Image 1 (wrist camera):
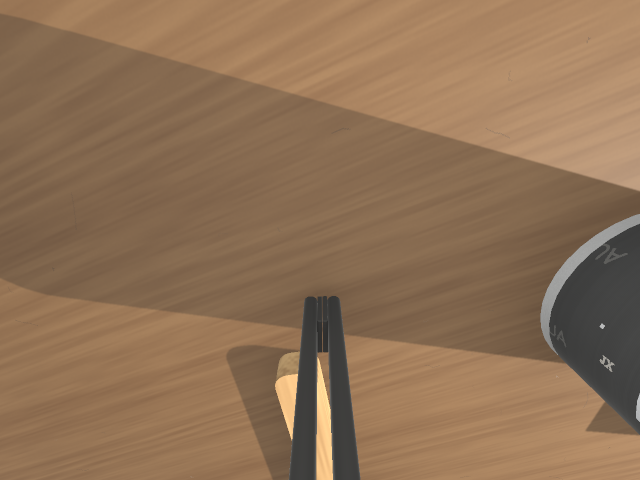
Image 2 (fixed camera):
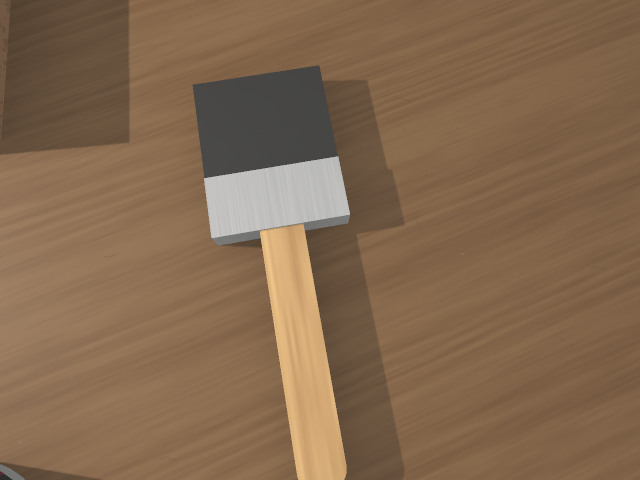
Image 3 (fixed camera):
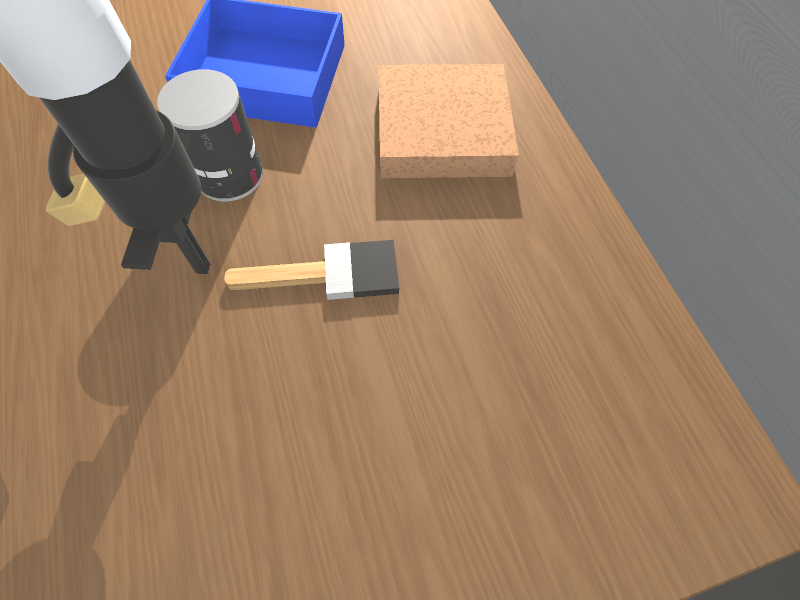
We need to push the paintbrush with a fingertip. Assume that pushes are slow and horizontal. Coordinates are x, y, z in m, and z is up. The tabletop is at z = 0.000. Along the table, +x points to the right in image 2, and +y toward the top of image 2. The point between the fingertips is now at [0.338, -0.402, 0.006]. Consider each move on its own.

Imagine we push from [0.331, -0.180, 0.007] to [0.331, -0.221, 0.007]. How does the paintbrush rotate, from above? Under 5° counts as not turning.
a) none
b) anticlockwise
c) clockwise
a

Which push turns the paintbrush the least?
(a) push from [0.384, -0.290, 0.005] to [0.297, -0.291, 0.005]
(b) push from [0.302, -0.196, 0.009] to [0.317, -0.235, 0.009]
(b)

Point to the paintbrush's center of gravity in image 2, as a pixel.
[280, 217]

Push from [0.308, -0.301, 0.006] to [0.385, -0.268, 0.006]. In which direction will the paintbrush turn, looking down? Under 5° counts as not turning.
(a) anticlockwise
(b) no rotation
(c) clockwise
a

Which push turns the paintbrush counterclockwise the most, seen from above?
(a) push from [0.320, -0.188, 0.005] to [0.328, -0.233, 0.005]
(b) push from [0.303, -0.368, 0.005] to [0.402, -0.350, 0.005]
(b)

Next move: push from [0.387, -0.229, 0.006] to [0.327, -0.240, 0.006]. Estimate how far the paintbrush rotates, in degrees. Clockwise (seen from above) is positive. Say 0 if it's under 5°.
-18

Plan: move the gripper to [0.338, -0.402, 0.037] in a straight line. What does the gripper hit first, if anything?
Nothing

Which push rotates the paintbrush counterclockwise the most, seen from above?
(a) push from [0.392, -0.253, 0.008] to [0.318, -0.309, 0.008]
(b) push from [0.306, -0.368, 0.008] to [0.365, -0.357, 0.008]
(b)

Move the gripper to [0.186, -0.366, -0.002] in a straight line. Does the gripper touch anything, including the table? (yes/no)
yes

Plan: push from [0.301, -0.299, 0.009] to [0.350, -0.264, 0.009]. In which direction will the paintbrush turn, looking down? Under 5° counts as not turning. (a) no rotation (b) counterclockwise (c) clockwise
b

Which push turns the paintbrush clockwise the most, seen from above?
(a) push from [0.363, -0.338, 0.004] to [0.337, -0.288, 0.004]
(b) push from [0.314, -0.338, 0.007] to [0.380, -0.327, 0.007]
(a)

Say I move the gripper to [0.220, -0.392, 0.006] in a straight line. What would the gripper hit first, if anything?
The can

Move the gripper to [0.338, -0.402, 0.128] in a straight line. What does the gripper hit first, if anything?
Nothing

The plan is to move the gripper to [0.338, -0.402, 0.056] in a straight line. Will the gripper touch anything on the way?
No
